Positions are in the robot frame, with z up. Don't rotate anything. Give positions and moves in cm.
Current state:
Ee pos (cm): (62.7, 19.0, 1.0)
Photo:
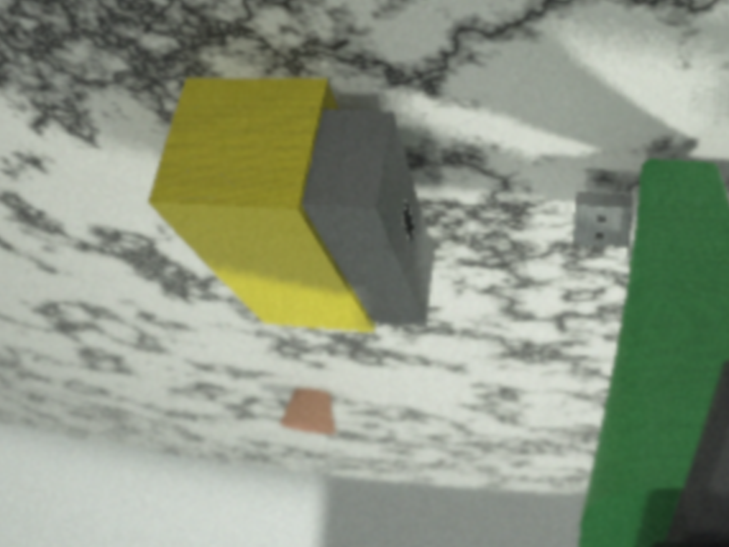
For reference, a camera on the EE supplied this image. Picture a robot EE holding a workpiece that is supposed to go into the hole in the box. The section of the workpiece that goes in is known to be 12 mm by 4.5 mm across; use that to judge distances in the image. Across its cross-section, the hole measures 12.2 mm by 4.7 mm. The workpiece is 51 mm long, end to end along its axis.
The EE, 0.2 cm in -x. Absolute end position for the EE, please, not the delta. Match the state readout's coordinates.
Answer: (62.5, 19.0, 1.0)
